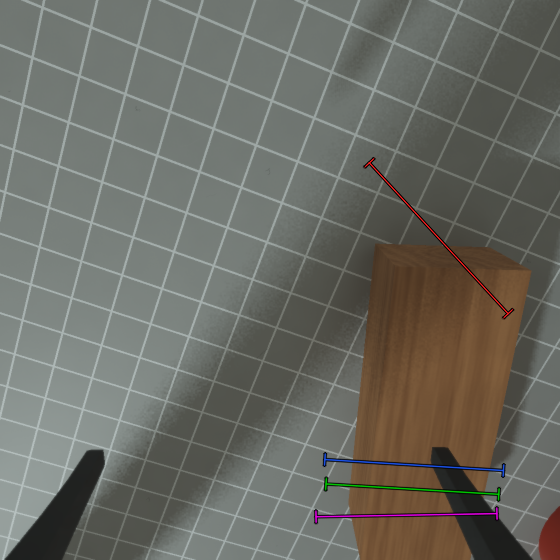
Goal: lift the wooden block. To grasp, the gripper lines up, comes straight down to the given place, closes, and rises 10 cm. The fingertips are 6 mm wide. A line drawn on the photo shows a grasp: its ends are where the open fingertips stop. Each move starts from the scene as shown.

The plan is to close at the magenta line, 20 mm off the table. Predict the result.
It's held firmly, and lifts cleanly.

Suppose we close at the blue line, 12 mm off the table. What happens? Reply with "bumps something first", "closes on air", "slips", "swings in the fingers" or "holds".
holds

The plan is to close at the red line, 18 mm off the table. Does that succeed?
No
